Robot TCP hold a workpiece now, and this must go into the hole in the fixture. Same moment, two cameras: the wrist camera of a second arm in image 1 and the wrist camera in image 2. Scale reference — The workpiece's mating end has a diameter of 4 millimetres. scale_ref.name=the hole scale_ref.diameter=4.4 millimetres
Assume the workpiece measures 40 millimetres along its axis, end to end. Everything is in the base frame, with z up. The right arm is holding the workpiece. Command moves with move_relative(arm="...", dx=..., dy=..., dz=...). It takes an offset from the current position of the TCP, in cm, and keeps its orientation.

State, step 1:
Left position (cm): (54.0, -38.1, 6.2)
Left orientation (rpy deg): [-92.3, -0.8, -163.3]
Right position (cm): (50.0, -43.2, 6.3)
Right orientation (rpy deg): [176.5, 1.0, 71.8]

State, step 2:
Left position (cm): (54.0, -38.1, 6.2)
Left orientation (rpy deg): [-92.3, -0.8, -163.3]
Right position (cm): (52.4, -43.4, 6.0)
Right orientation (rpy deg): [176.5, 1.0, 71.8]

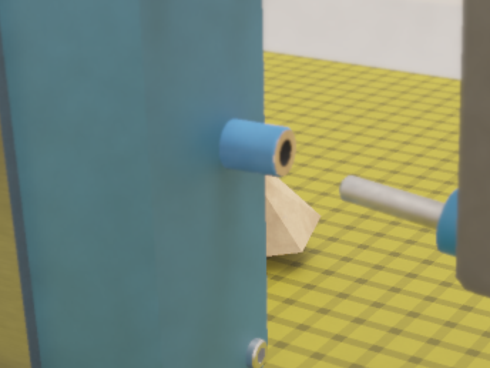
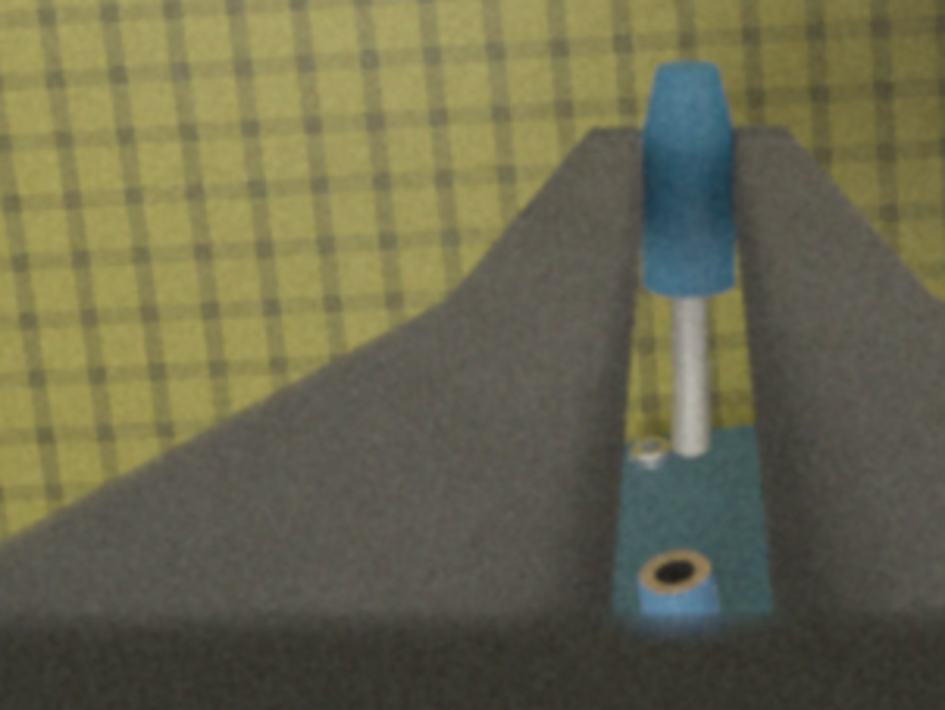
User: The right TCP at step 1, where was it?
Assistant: (50.0, -43.2, 6.3)
